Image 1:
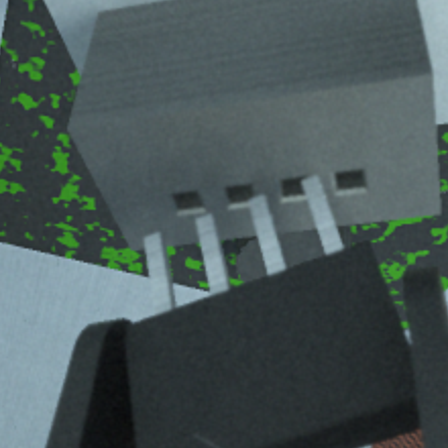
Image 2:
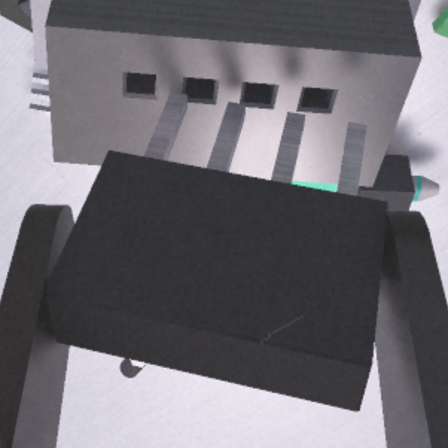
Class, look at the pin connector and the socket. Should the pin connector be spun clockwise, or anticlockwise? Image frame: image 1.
clockwise

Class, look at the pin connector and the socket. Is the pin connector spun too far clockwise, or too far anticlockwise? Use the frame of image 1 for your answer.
anticlockwise

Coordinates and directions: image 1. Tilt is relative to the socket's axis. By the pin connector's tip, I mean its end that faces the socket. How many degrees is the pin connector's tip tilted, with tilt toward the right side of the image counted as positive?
-12.9°

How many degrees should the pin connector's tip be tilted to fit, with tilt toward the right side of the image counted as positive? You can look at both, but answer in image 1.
12.9°

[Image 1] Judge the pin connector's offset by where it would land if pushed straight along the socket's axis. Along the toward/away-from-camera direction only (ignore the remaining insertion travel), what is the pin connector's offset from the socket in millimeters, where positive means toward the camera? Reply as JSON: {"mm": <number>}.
{"mm": -0.8}

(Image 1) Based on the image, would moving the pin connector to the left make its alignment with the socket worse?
Yes
